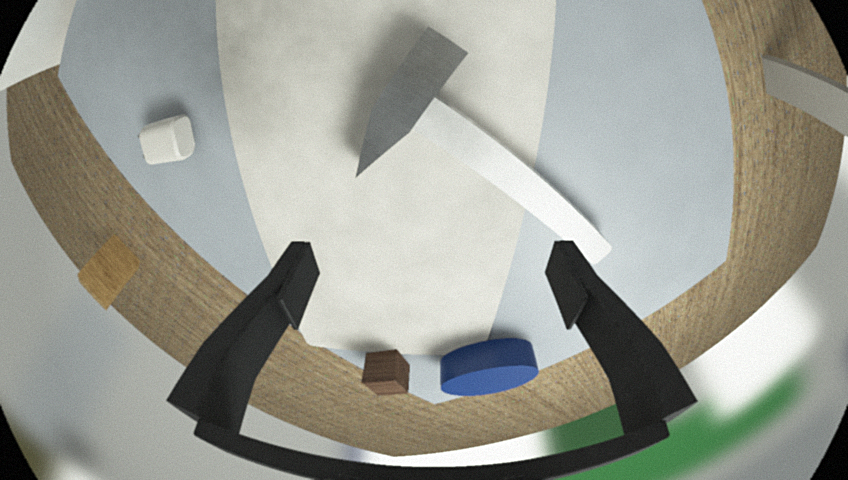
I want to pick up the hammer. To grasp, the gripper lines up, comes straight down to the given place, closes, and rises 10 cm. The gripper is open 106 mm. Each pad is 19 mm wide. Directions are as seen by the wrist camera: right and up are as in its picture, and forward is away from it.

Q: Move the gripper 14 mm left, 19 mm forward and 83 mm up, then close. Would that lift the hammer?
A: Yes

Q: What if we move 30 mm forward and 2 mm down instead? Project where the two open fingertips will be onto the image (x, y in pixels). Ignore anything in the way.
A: [335, 257] and [526, 256]

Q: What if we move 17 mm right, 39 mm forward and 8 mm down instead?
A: [368, 266] and [547, 265]

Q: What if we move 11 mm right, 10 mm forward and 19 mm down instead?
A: [344, 295] and [558, 293]
